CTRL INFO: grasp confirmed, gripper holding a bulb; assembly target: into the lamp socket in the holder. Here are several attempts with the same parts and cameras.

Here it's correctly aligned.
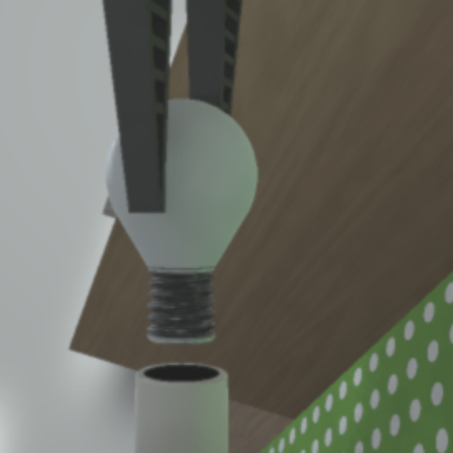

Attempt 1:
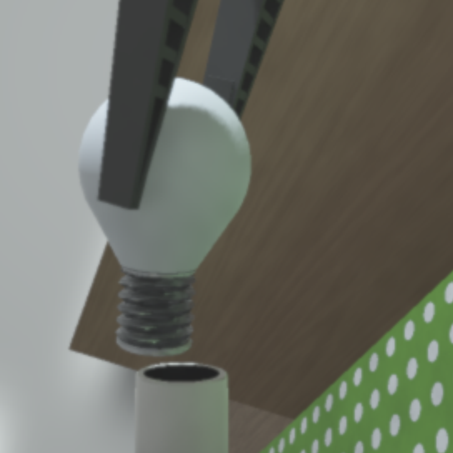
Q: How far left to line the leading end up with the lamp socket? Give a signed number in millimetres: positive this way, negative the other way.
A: -6
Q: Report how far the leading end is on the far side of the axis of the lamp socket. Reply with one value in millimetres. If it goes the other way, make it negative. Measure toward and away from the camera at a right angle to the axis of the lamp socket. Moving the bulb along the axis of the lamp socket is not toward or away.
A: -17
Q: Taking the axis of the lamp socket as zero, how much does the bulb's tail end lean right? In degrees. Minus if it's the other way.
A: 3
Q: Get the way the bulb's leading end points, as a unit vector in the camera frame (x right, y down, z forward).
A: [-0.06, 0.99, -0.08]

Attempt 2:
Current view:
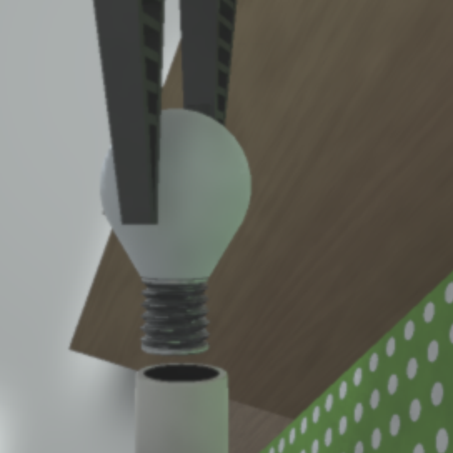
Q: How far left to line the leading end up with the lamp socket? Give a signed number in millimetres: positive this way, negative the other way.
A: -2
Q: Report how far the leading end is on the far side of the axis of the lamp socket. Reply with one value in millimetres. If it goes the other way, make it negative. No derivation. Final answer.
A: 1
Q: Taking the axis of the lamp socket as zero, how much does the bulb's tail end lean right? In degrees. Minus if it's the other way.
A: 0
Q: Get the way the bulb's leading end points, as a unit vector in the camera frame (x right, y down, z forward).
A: [0.00, 0.98, -0.20]

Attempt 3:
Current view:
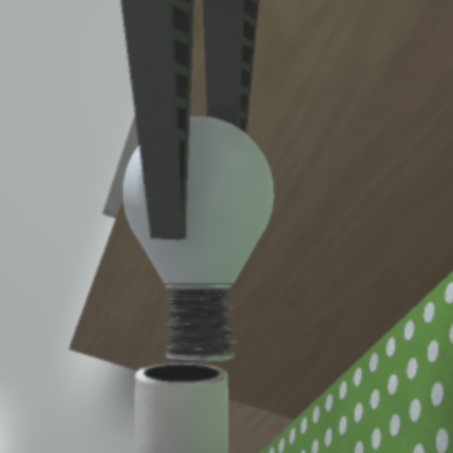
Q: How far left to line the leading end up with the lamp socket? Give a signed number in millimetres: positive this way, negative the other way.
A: 4
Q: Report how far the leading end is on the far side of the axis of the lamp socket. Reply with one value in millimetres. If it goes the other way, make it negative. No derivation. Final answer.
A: -2
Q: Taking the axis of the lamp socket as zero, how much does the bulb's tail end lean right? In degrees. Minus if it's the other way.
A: 0
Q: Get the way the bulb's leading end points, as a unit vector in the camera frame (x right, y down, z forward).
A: [0.00, 0.96, -0.29]

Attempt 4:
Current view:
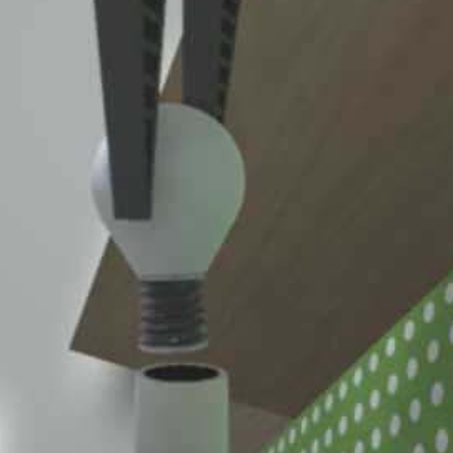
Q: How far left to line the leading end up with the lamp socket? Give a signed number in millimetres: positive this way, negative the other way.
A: -2
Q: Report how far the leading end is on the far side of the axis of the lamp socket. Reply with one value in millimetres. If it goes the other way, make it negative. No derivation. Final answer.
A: -3
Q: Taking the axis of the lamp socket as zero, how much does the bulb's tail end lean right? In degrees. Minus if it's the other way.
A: -2
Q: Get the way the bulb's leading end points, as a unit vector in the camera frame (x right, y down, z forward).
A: [0.04, 0.98, -0.21]

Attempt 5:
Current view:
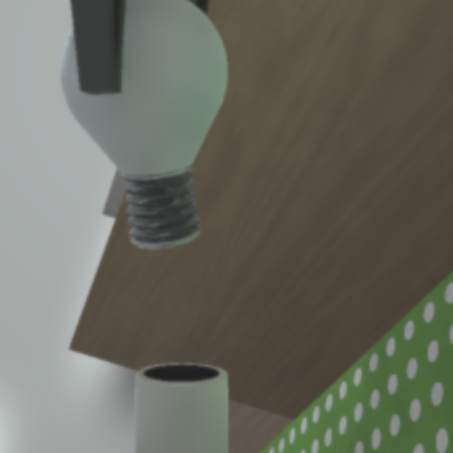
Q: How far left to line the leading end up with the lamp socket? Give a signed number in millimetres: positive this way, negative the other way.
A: -4
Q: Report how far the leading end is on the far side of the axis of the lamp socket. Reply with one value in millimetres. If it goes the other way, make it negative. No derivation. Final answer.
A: -9
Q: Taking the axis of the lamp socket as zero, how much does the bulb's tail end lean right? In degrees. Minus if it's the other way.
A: -7
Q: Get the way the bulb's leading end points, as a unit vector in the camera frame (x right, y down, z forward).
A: [0.12, 0.99, 0.09]
